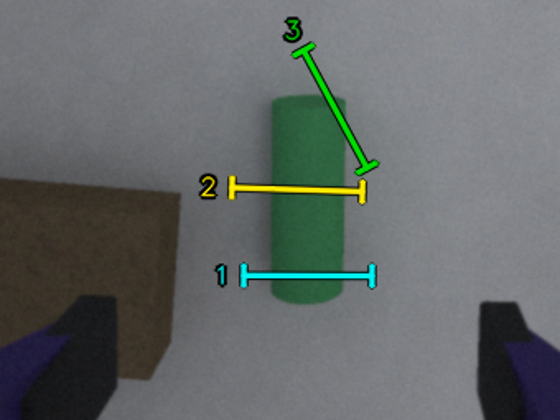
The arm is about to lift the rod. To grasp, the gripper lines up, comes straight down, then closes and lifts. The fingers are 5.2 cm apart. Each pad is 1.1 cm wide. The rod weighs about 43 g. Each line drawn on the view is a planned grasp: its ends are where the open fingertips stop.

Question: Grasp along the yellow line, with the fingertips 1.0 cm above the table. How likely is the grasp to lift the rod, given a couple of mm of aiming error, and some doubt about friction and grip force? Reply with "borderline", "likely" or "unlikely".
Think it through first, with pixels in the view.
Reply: Open fingertips: (231, 187) and (362, 191)
Way in: clear.
The fingers overlap it by 1.9 cm from their tips.
Width at the pads: 2.8 cm
Once gripped, the pads press on it head-on.
Weight: about 43 g
Center of mass: (308, 195), 0.1 cm horizontally from the middle of where it's gripped
The pads can hold that.
Answer: likely
